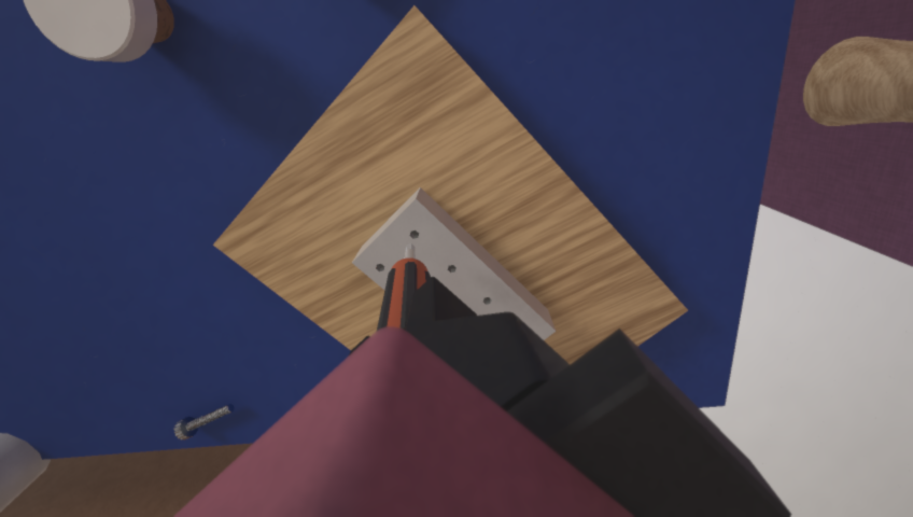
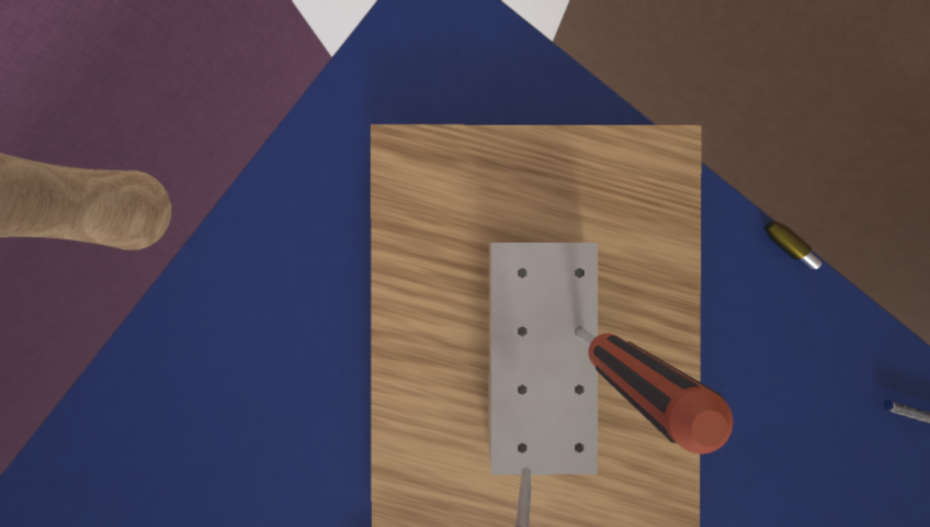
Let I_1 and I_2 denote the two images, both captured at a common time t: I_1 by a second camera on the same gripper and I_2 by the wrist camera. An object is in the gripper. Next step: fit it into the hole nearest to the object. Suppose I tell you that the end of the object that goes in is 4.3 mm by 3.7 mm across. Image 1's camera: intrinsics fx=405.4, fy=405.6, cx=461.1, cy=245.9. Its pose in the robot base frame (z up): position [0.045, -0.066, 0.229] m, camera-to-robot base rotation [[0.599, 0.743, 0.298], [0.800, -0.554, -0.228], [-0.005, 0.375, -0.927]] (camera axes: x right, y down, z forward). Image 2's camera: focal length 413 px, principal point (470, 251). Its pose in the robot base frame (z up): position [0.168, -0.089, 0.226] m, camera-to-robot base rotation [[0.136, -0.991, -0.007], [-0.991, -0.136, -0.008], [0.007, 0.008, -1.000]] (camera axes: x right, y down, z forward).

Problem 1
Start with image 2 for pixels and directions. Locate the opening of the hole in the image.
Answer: (522, 448)
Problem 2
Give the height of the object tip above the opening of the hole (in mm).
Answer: 19 mm
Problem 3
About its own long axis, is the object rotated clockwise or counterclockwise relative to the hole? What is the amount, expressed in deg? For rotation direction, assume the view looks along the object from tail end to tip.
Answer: 0°
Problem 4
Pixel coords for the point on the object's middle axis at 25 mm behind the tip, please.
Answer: (523, 513)
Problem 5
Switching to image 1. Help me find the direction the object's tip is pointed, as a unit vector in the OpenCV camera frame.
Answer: [-0.11, -0.24, 0.97]
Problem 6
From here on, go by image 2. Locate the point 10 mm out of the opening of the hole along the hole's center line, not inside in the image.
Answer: (525, 459)
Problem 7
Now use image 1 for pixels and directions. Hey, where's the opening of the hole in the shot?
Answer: (414, 234)
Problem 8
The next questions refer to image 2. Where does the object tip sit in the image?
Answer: (526, 471)
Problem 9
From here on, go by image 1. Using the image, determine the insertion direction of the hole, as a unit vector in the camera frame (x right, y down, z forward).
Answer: [0.00, -0.37, 0.93]
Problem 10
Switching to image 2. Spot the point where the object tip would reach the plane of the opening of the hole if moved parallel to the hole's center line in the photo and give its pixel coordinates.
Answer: (520, 448)
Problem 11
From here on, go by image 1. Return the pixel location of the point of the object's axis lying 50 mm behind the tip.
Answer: (408, 285)
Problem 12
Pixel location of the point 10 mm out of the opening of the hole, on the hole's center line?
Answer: (411, 242)
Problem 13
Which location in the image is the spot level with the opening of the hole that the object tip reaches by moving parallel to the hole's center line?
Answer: (415, 233)
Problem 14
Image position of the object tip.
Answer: (410, 247)
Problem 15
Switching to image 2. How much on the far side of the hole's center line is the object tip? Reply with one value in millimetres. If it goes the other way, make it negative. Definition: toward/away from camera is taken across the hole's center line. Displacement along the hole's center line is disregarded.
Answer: 0
